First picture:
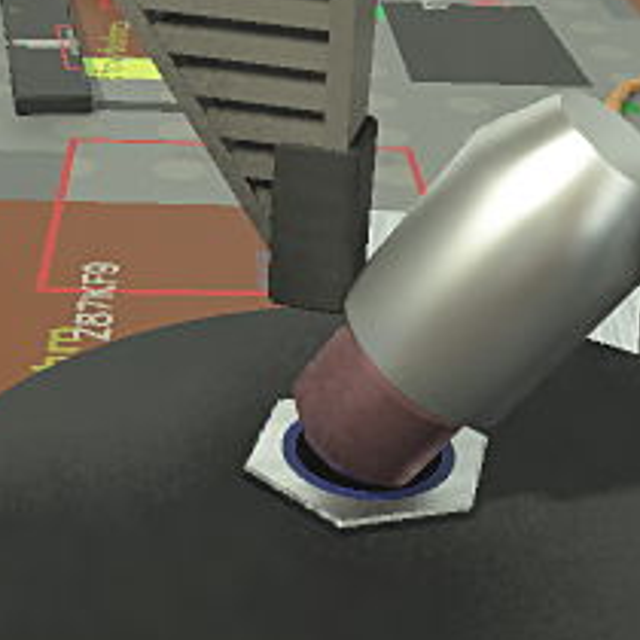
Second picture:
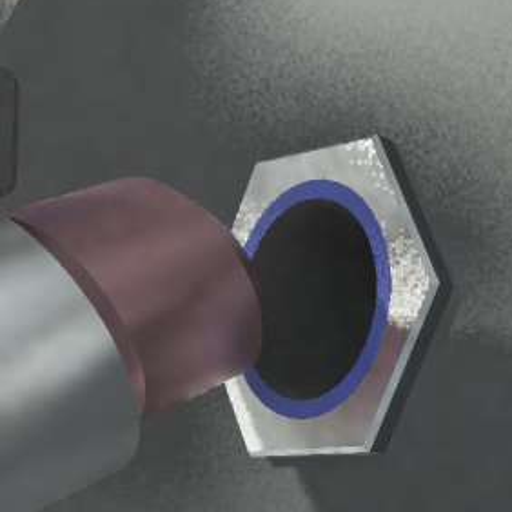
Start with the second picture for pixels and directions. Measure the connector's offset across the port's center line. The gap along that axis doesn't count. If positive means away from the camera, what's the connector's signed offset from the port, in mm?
+5.7 mm
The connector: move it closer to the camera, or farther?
Closer
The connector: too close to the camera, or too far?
Too far
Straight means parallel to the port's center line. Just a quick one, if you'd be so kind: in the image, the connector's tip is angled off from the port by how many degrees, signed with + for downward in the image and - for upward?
-31°
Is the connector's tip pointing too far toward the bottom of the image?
No
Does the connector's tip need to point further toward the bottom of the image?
Yes
